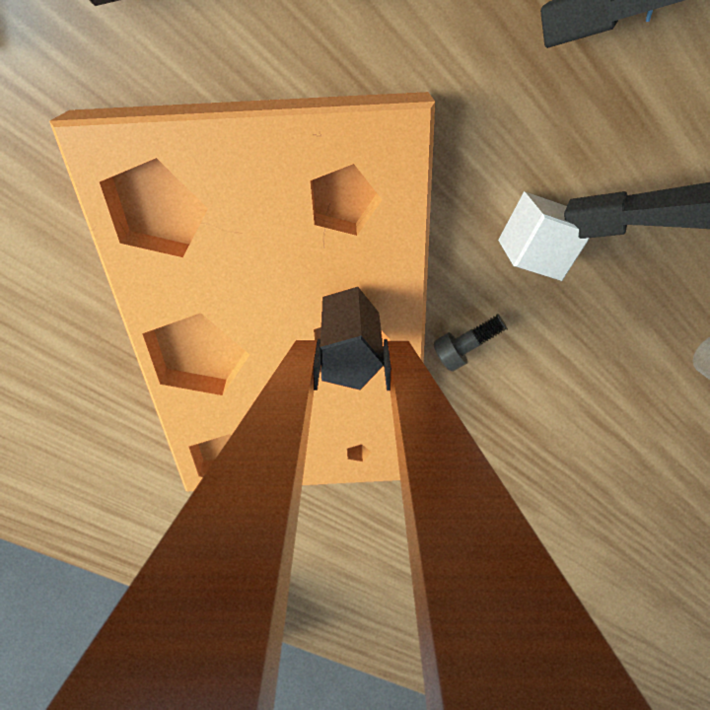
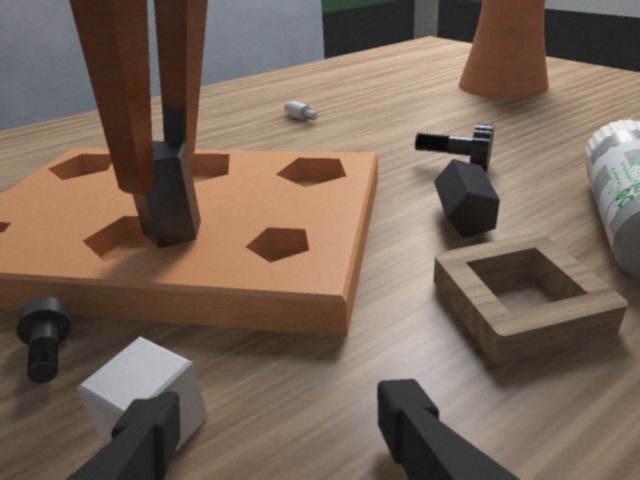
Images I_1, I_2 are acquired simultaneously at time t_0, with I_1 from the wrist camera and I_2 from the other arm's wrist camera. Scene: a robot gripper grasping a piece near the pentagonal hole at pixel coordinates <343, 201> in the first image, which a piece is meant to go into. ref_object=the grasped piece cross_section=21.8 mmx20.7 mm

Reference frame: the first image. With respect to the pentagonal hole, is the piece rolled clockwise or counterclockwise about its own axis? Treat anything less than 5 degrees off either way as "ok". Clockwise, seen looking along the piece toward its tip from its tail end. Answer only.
ok
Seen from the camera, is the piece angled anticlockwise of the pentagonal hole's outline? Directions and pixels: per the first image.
No
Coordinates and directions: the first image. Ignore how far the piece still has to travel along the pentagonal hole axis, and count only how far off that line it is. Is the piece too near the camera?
No
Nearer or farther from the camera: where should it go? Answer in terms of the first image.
nearer
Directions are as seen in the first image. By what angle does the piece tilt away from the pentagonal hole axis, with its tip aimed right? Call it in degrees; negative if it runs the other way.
0
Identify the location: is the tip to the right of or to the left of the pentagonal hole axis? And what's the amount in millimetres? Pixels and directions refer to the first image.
0.3 mm right
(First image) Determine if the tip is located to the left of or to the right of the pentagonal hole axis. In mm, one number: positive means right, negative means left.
0.3
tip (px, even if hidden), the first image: (348, 311)
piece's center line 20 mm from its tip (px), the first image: (349, 342)
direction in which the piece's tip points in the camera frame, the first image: [-0.03, -0.58, 0.81]
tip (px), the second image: (174, 233)
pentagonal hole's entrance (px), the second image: (279, 242)
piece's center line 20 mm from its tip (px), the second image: (163, 185)
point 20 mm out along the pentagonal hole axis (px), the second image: (273, 193)
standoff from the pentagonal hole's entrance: 1.6 mm
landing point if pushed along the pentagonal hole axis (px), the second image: (175, 236)
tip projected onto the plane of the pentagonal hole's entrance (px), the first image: (347, 309)
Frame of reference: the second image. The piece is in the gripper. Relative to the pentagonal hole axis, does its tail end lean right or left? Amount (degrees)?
1 degree right
